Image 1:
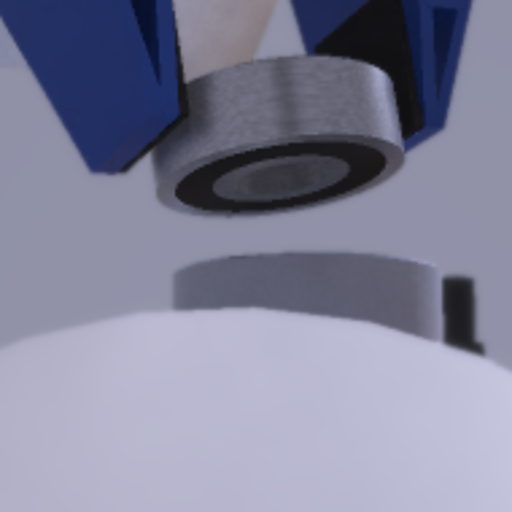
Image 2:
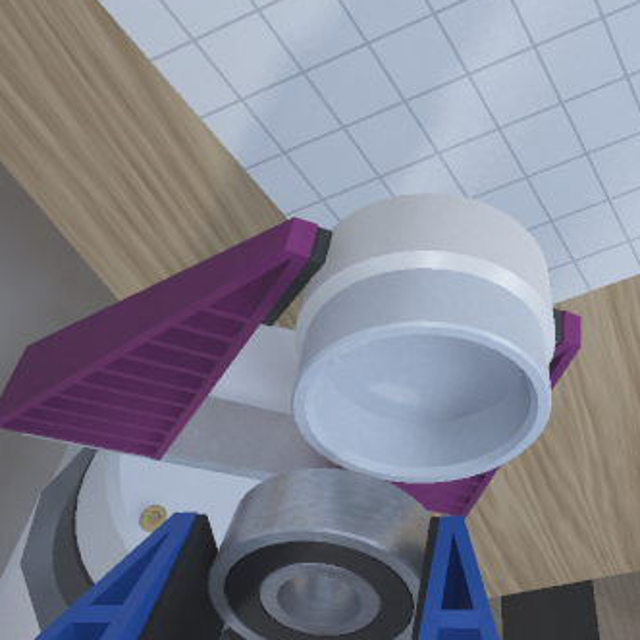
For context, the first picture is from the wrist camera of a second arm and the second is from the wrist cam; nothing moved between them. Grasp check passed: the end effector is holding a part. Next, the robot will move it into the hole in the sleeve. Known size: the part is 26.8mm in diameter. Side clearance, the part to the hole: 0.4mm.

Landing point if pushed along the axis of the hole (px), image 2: (344, 486)
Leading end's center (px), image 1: (281, 179)

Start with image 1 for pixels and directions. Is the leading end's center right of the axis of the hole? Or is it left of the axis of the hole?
Left

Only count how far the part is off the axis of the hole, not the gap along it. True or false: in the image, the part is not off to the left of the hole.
False
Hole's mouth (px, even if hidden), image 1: (307, 273)
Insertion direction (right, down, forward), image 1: [0.01, 1.00, -0.04]
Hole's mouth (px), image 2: (423, 412)
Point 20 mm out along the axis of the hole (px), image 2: (413, 577)
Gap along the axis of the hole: 7 mm

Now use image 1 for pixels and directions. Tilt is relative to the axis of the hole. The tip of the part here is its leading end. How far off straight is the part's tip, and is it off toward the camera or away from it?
4°, toward the camera

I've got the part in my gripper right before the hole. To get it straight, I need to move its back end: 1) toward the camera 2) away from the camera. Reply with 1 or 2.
1
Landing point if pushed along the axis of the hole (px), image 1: (282, 246)

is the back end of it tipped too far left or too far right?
left

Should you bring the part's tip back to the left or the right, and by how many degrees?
The left, 8°
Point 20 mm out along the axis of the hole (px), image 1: (305, 111)

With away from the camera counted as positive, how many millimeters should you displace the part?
19 mm

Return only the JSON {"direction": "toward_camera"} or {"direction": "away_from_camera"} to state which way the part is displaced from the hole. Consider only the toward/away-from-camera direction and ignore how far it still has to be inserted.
{"direction": "toward_camera"}
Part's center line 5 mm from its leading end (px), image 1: (274, 134)
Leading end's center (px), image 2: (336, 538)
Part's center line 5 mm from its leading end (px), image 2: (326, 576)

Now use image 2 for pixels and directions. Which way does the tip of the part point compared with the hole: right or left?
Right

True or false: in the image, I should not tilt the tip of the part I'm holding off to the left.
False
